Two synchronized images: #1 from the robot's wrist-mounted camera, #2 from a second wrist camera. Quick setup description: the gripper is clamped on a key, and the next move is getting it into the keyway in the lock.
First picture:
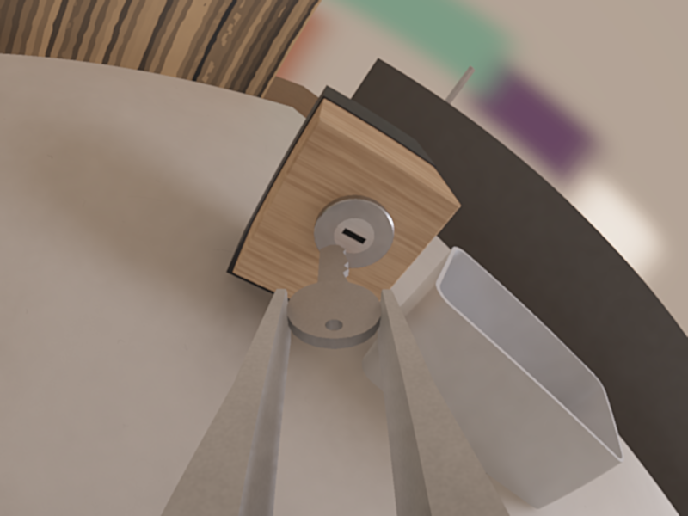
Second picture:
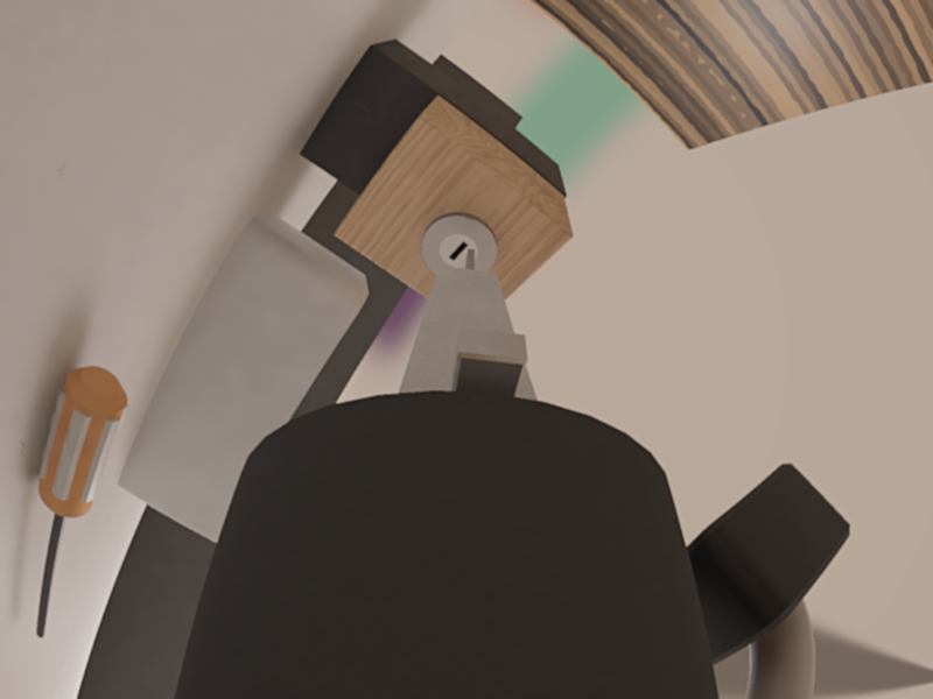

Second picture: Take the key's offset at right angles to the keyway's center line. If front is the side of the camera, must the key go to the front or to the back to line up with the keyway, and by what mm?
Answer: To the back, 7.5 mm.

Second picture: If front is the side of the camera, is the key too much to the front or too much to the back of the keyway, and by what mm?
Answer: Too much to the front, 7.5 mm.

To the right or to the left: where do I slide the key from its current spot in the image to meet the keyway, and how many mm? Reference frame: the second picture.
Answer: To the left, 4.4 mm

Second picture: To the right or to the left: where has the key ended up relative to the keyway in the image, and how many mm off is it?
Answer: To the right, 4.4 mm

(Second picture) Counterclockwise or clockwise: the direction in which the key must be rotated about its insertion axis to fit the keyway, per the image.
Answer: clockwise
